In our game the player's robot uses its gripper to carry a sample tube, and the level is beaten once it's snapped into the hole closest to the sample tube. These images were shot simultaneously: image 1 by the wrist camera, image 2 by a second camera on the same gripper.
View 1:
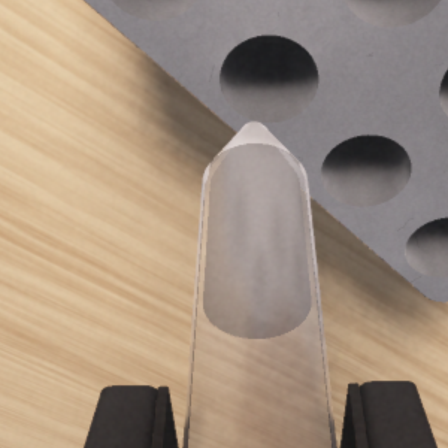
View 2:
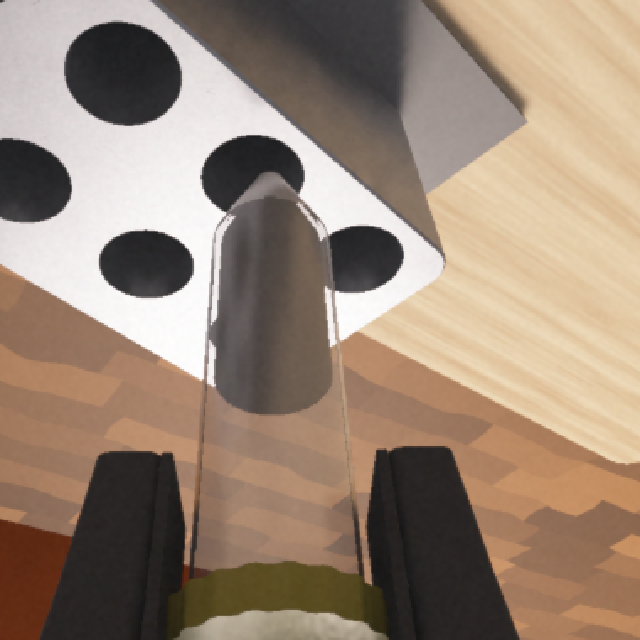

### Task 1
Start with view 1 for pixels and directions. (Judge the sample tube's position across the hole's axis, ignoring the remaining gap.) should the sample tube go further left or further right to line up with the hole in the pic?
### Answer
further right

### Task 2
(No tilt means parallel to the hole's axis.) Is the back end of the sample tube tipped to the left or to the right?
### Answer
right

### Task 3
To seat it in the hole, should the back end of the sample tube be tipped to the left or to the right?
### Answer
left

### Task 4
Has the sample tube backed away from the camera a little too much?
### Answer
Yes

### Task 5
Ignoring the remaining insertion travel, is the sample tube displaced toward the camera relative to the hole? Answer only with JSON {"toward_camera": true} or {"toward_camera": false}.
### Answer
{"toward_camera": false}
